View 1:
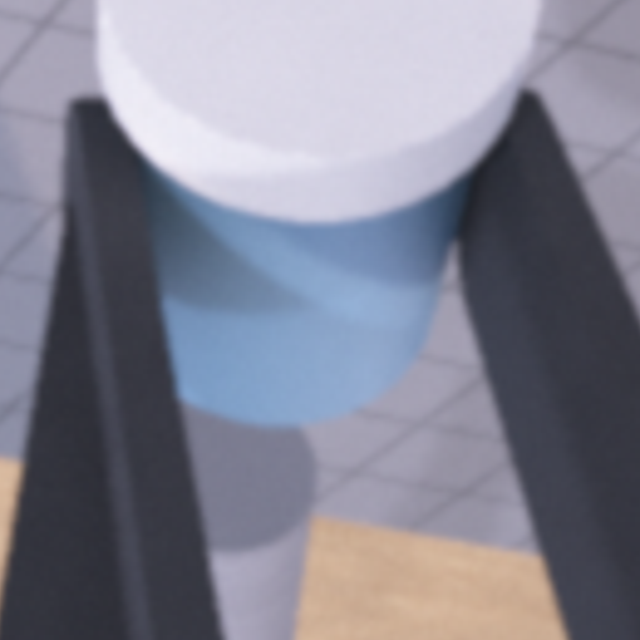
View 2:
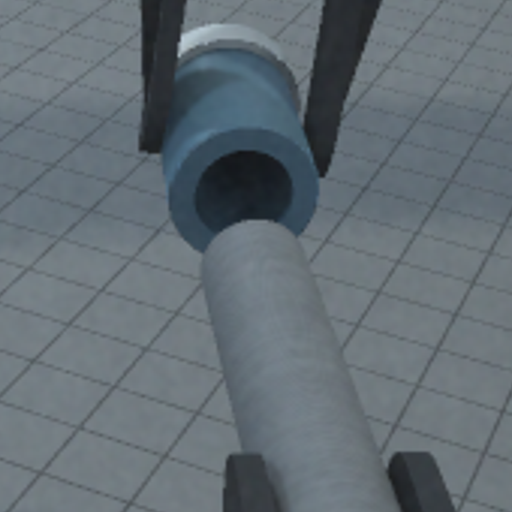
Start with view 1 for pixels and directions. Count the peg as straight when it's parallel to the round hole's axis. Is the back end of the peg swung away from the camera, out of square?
No

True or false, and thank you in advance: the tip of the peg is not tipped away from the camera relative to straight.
False

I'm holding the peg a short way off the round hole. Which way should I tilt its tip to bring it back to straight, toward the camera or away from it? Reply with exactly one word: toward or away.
toward

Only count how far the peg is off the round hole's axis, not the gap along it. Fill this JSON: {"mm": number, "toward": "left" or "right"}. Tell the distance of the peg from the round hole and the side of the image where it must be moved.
{"mm": 1.7, "toward": "right"}

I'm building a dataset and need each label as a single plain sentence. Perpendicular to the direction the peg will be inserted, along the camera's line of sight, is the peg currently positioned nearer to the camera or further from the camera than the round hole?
It is positioned nearer to the camera.
